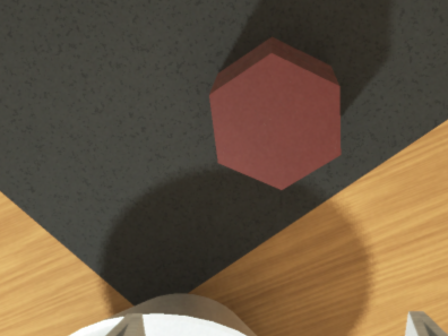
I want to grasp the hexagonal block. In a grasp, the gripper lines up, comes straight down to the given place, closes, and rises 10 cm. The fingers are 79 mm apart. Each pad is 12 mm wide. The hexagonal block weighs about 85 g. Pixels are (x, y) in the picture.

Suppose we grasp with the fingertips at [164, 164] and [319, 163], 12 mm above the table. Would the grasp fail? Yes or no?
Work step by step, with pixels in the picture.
Way in: clear.
The fingers overlap it by 23 mm from their tips.
They meet a corner or a slope.
That's too steep for friction to hold.
Answer: Yes
